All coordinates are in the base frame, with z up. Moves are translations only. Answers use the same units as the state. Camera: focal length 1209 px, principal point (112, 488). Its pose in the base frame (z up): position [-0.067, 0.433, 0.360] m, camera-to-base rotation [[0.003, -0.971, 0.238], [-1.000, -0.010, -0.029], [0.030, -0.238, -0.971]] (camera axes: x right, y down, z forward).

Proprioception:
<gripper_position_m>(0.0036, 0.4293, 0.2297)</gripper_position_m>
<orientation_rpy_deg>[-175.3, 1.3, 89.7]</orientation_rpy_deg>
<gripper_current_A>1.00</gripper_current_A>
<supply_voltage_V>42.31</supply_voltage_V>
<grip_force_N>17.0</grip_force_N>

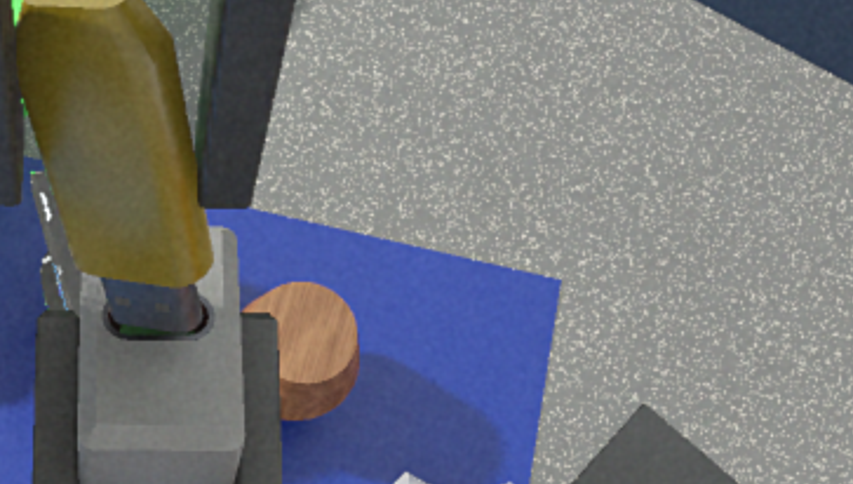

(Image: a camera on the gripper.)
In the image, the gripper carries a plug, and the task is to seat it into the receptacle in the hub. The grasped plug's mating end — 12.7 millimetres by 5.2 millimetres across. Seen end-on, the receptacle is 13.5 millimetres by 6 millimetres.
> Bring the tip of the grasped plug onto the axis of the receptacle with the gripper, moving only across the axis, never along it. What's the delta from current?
(0.0015, -0.0004, -0.0002)
